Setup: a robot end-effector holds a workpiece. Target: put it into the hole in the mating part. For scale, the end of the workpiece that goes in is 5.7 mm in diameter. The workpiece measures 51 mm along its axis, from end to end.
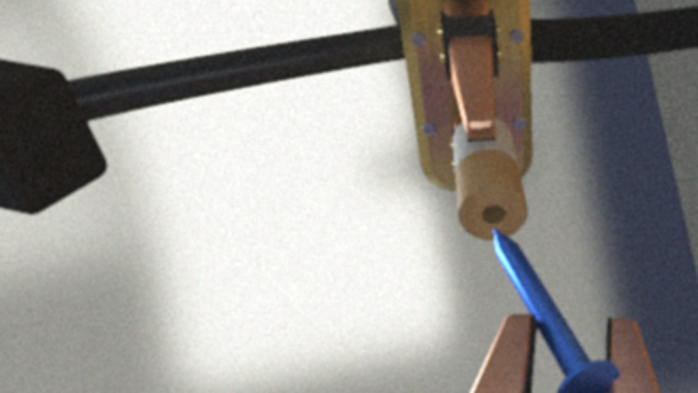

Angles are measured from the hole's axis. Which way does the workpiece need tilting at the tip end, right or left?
Right
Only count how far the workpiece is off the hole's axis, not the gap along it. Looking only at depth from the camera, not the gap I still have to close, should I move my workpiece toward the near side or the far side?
Toward the far side.
